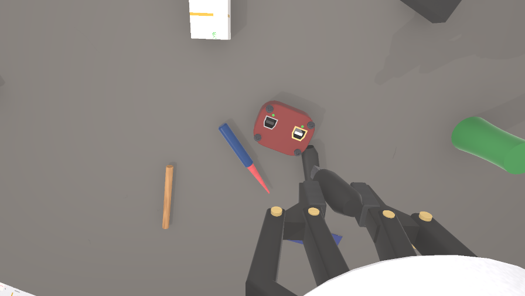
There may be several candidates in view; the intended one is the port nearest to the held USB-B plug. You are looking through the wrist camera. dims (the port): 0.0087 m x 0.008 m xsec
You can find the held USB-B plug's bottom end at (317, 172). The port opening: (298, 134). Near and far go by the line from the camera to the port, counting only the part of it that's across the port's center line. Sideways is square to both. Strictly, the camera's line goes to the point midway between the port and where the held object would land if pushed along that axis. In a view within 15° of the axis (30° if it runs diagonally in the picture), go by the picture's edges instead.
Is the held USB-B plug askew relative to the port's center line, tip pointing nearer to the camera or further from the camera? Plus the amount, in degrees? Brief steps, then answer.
Tip at (317, 172)
30 mm back along its center line: (338, 194)
If it were straight, that would be at (328, 202)
The difference has a component of 3.1 px nearer to the camera
At about 1.77 px/mm, that's 3.1 / 1.77 = 1.8 mm
Its tail end leans asin(1.8 / 30) = 3° that way, so its tip points further from the camera
So: 3 degrees further
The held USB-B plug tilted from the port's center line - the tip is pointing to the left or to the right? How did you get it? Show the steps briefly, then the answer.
Tip at (317, 172)
30 mm back along its center line: (338, 194)
If it were straight, that would be at (328, 202)
The difference has a component of 12.1 px to the right
At about 2.14 px/mm, that's 12.1 / 2.14 = 5.7 mm
Its tail end leans asin(5.7 / 30) = 11° that way, so its tip points to the left
So: left
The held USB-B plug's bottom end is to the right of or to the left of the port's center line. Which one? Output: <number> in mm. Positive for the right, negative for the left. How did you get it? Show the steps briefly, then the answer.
Tip at (317, 172), port at (298, 134)
Gap along the axis ≈ 65.0 mm
Pushed straight in, it lands at (302, 135)
Its miss has a component of 2.9 px to the right
Scale that way ≈ 1.26 px/mm
Offset = 2.9 / 1.26 = 2.3 mm
So: 2.3
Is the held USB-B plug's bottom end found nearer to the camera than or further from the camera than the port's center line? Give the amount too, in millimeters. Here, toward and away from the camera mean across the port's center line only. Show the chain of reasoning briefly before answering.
Tip at (317, 172), port at (298, 134)
Gap along the axis ≈ 65.0 mm
Pushed straight in, it lands at (302, 135)
Its miss has a component of 2.3 px further from the camera
Scale that way ≈ 1.17 px/mm
Offset = 2.3 / 1.17 = 2.0 mm
So: 2.0 mm further
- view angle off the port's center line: 21 degrees
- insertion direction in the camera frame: [0.00, -0.38, 0.93]
